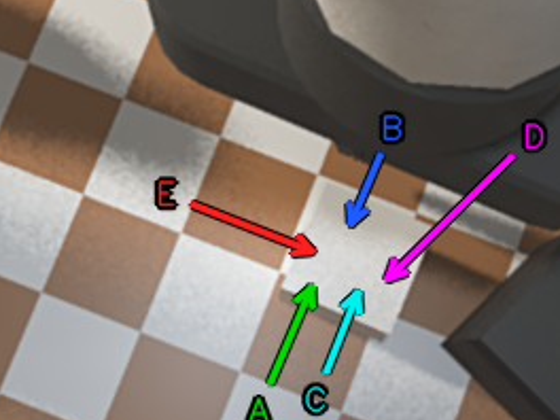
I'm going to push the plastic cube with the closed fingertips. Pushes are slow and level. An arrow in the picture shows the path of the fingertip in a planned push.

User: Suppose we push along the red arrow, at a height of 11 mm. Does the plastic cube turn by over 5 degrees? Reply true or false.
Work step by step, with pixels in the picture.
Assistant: The push goes from (193, 204) to (312, 251).
In the picture, it goes mostly right.
The center of mass is at (352, 263).
The push's line passes through the center of mass.
Pushing right, through the center of mass, slides it with almost no turn.
Answer: false
